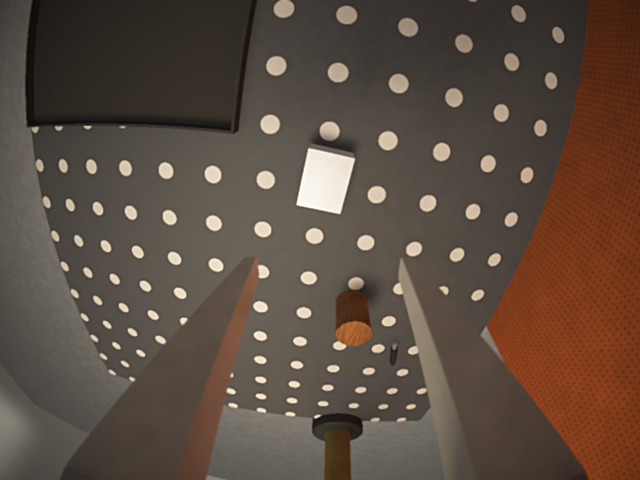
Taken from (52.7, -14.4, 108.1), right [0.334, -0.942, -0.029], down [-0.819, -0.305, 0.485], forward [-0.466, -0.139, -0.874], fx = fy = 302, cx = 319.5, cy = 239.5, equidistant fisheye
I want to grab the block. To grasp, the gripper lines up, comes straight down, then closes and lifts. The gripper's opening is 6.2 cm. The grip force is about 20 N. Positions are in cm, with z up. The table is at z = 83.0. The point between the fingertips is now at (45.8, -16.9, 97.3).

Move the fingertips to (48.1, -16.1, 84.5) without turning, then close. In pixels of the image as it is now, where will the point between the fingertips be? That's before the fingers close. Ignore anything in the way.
(328, 147)

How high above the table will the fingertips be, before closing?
1.5 cm

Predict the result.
It slips out as the fingers close.
